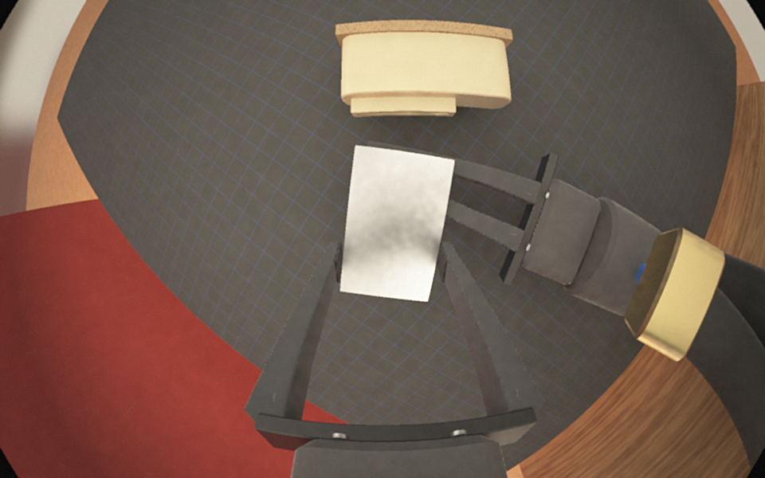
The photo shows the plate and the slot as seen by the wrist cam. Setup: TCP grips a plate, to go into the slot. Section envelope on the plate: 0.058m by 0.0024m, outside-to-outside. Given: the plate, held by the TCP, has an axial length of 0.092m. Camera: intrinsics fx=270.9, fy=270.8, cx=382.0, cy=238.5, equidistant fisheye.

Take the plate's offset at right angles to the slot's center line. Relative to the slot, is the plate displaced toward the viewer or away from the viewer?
Toward the viewer

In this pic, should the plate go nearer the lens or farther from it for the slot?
Farther

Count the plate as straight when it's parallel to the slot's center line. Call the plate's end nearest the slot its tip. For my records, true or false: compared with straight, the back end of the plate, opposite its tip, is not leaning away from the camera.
False

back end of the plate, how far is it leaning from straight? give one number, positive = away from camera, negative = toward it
+4.0°

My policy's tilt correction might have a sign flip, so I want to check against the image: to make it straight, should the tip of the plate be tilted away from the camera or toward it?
The tip should be tilted away from the camera.

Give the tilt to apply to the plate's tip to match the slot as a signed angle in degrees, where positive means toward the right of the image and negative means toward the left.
-8.7°

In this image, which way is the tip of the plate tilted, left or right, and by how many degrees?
Right, 8.7 degrees
